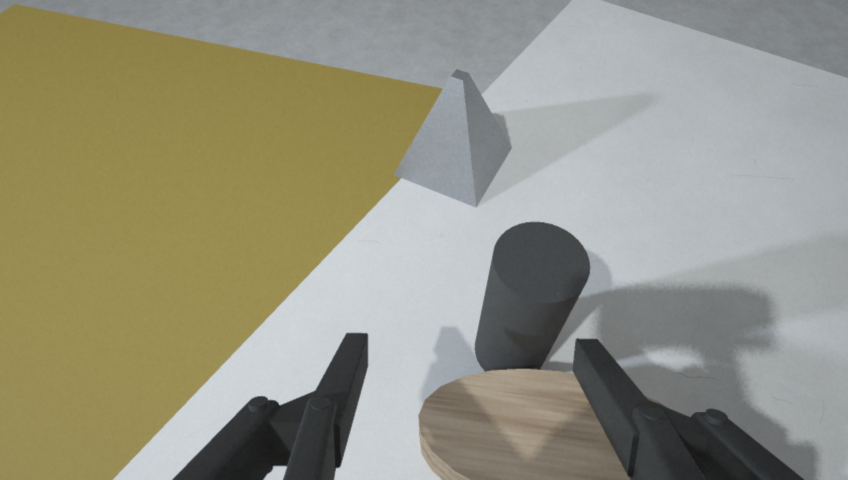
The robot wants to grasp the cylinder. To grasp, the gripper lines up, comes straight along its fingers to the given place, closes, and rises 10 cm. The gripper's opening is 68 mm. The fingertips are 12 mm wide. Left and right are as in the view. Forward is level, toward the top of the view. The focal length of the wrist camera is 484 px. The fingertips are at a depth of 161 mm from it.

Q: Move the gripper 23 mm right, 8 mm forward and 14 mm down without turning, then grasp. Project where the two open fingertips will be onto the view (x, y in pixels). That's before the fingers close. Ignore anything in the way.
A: [436, 343] and [622, 347]

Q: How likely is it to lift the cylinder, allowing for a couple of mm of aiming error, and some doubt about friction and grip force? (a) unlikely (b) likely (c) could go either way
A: a

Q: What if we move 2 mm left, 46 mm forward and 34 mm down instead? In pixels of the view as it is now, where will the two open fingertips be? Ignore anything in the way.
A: [379, 281] and [532, 285]

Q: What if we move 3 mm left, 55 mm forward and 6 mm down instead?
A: [372, 227] and [539, 230]

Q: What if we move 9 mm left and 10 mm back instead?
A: [339, 380] and [552, 386]

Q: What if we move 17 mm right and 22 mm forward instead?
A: [420, 292] and [611, 296]

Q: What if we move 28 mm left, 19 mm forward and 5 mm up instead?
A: [290, 292] and [486, 296]

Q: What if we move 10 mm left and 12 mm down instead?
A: [342, 363] and [536, 368]

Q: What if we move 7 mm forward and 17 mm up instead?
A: [364, 308] and [583, 314]

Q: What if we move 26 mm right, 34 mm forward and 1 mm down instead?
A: [442, 264] and [626, 268]
